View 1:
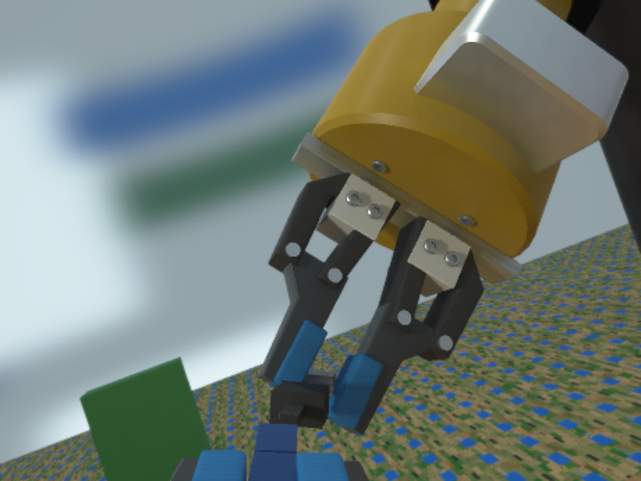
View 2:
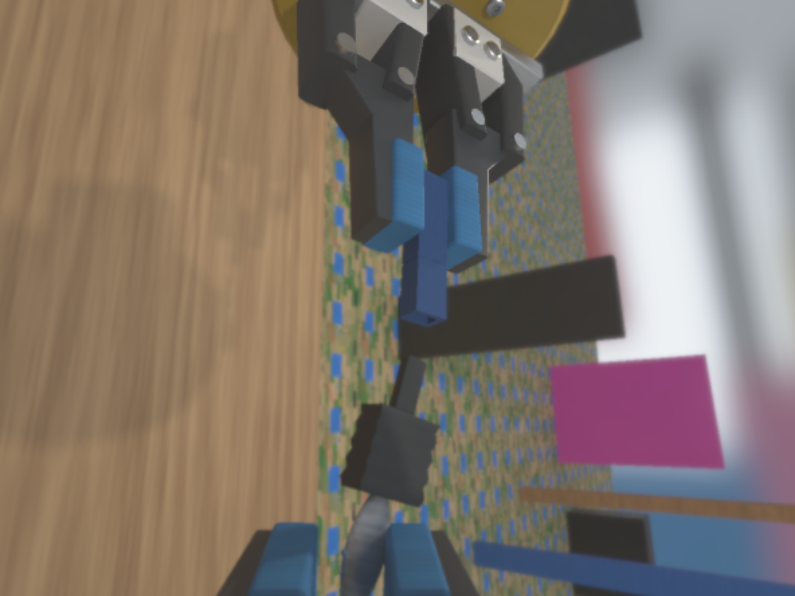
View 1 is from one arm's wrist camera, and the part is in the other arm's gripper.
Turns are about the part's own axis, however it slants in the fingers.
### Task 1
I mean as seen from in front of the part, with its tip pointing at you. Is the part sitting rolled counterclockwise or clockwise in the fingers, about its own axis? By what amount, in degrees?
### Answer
Counterclockwise, 28.6 deg
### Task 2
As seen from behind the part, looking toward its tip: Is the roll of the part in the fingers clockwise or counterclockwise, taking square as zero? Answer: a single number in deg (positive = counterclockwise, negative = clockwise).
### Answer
-28.6
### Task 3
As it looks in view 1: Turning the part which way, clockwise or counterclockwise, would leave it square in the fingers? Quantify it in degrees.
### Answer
Clockwise, 28.6 deg
